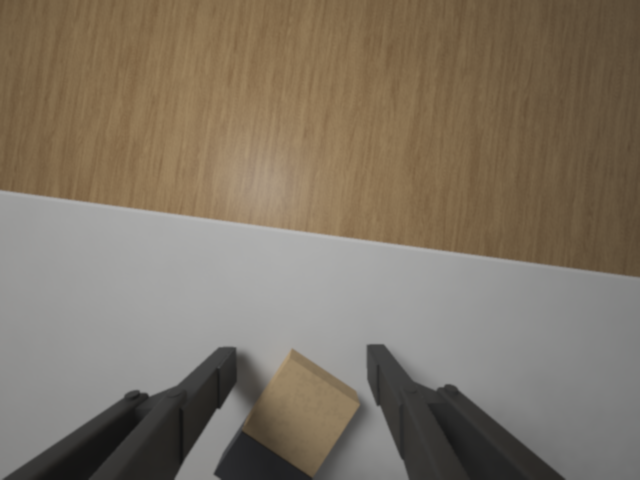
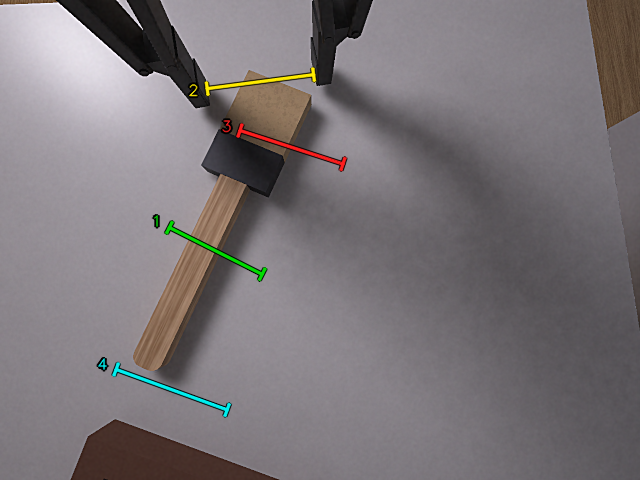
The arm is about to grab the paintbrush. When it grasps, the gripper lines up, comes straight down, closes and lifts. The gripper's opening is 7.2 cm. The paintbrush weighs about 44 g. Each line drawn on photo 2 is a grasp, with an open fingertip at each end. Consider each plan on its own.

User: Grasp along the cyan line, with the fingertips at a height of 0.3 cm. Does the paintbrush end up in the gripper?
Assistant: No.

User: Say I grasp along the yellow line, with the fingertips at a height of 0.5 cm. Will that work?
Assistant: No
